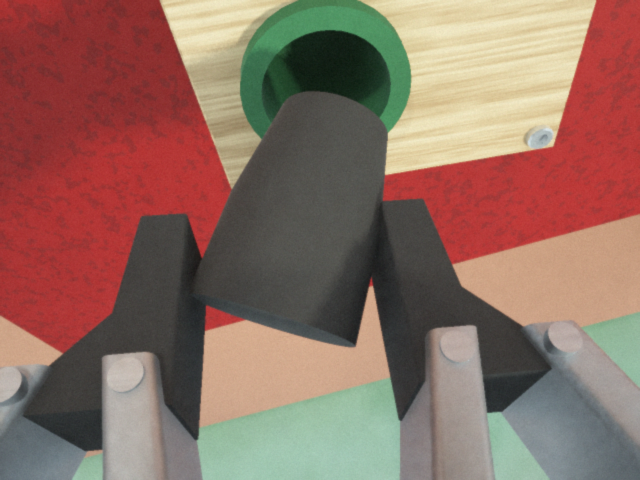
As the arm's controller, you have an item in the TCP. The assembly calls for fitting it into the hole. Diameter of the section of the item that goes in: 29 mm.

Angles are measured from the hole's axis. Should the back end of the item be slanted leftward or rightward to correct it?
It should be slanted rightward.
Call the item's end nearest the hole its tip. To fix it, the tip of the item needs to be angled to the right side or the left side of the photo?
It needs to be angled to the left side.
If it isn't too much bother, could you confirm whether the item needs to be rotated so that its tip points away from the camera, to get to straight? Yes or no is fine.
Yes
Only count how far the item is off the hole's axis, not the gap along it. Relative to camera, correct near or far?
Far
